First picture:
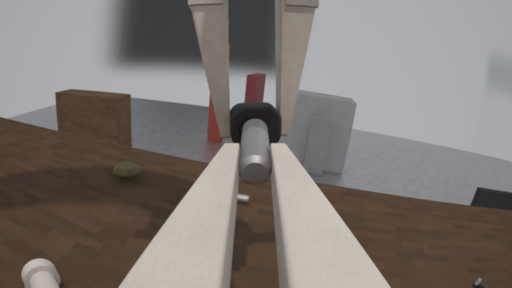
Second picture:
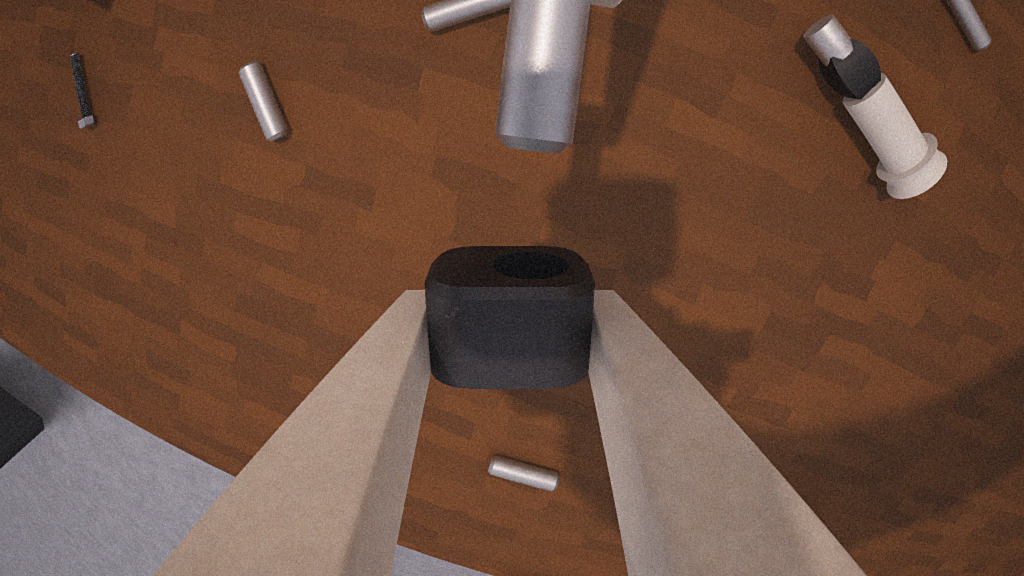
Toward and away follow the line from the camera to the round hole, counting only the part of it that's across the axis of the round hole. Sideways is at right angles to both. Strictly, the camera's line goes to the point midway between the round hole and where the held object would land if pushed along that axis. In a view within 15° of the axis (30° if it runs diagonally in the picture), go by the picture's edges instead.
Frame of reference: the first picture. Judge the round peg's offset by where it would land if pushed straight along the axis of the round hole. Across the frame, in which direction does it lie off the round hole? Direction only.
right
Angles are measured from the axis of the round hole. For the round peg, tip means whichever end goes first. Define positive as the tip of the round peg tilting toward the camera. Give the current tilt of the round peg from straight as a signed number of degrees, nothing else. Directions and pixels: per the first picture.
3
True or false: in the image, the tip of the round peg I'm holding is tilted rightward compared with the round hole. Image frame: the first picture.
True
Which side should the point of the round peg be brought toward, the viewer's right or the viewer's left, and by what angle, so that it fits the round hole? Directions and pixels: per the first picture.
The viewer's left, 9°
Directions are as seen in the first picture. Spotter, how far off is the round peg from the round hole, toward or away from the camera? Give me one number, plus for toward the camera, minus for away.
+4 mm
